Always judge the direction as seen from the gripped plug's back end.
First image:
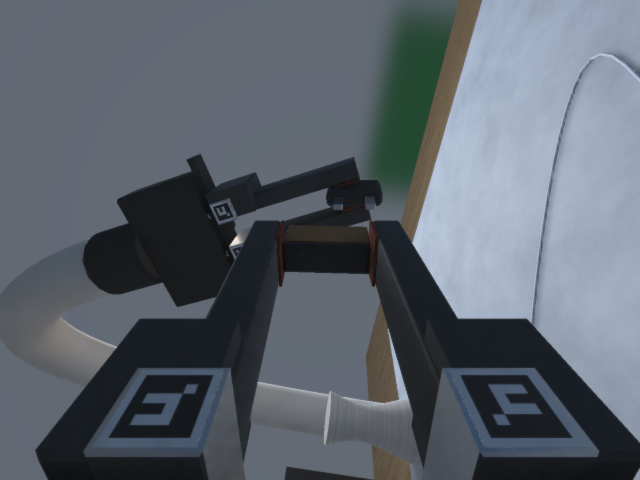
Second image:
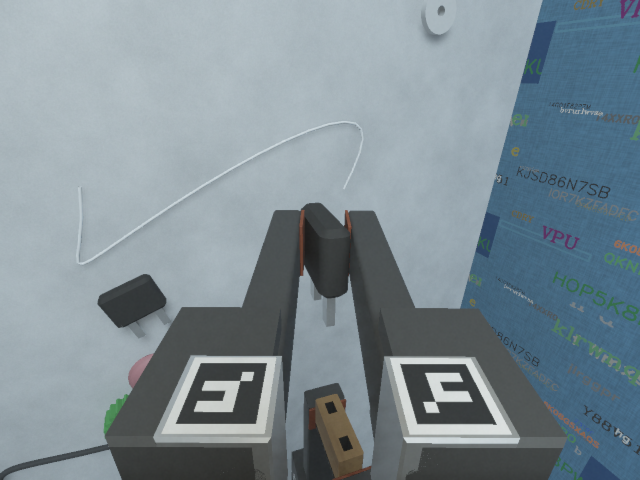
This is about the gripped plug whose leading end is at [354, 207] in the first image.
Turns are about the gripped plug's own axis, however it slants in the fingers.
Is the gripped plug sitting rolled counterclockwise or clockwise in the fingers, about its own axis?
Counterclockwise

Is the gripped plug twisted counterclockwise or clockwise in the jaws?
Counterclockwise
